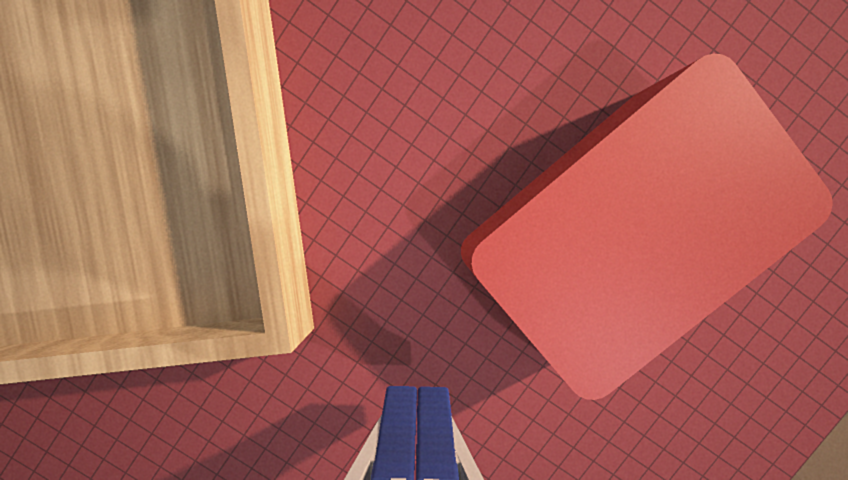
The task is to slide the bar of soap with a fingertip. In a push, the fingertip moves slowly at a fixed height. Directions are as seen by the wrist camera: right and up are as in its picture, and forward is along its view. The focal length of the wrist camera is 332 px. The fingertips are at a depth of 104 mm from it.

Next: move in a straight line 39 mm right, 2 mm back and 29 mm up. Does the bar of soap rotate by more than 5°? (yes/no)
no
